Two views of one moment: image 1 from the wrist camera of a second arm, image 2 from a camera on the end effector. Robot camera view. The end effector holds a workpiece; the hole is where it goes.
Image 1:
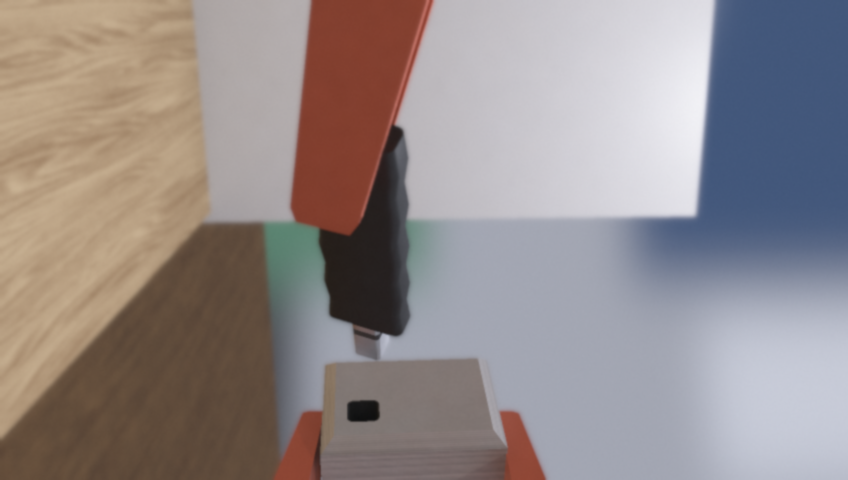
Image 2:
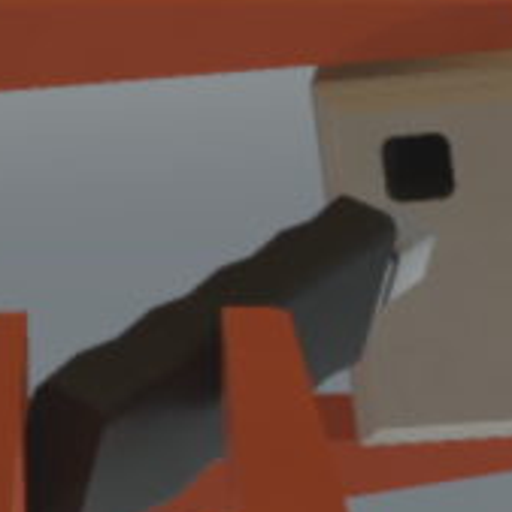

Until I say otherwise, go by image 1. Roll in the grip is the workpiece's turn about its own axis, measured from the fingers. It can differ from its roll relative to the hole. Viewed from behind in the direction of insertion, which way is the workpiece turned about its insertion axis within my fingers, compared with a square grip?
Clockwise
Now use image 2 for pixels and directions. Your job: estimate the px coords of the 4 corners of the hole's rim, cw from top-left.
[381, 139], [446, 133], [454, 196], [389, 202]
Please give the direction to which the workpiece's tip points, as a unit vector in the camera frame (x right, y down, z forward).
[0.50, -0.15, 0.85]
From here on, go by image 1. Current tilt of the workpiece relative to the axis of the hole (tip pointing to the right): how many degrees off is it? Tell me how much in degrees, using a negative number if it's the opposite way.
+2
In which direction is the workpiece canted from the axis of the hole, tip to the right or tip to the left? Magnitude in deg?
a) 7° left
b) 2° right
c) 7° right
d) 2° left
b
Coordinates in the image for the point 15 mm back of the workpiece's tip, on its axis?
[367, 284]
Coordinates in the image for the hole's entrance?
[363, 410]
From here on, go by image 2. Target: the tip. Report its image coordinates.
[403, 242]
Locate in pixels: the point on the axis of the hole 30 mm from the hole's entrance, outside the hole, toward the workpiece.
[378, 318]
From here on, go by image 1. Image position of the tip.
[372, 347]
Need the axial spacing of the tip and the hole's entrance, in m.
0.012
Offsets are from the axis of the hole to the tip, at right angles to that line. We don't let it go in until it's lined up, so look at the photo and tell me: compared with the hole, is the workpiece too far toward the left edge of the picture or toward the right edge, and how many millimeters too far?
Toward the right edge, 1 mm
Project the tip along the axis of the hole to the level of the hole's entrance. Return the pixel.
[372, 411]
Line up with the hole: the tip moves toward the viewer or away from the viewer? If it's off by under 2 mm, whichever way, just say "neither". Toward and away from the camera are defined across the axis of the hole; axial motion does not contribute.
neither
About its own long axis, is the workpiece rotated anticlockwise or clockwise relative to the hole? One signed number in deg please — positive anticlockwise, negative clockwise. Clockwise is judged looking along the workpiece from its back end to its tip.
-24
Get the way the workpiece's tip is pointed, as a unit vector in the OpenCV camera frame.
[-0.02, 0.65, 0.76]
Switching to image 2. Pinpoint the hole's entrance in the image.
[418, 167]
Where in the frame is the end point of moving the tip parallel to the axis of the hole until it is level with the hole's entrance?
[417, 187]
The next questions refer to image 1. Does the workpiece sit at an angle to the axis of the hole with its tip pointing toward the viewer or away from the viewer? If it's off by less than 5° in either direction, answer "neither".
away
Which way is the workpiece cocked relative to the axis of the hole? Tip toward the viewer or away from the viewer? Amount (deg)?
21° away
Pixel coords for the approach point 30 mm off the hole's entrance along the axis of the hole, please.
[360, 238]
